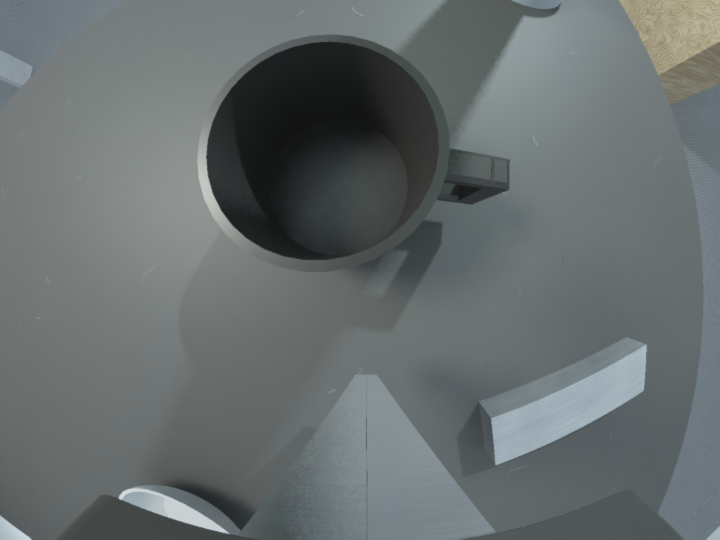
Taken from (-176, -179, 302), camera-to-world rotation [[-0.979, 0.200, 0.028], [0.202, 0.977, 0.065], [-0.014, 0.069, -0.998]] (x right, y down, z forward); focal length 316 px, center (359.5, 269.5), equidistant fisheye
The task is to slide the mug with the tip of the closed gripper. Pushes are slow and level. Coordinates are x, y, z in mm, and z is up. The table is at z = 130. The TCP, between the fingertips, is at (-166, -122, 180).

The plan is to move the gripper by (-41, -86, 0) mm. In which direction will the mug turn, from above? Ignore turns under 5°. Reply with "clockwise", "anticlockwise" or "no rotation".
anticlockwise

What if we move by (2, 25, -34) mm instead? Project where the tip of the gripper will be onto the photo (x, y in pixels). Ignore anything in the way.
(371, 402)

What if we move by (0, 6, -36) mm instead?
(367, 369)

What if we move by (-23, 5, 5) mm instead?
(423, 393)

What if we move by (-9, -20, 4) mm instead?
(378, 343)

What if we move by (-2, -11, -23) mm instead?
(365, 346)

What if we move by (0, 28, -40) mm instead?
(375, 402)

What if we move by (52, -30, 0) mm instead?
(232, 341)
